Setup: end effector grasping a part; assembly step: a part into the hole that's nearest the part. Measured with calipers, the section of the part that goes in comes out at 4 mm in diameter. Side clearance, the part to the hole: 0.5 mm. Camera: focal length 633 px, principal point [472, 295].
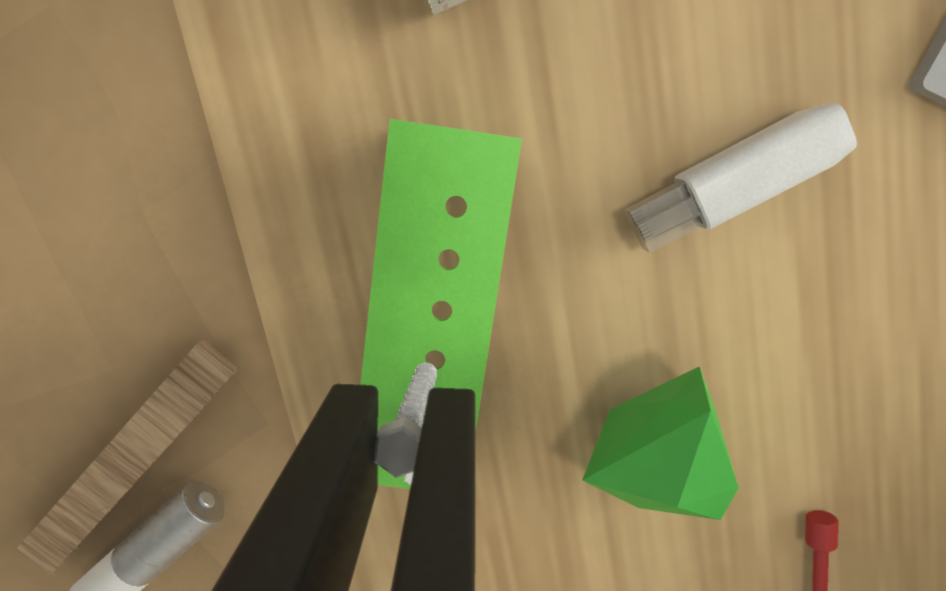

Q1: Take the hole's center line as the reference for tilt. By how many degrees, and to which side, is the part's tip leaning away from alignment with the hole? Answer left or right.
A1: 2.1 degrees, right
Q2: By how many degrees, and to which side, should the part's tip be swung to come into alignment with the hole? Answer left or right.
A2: 2.1 degrees, left
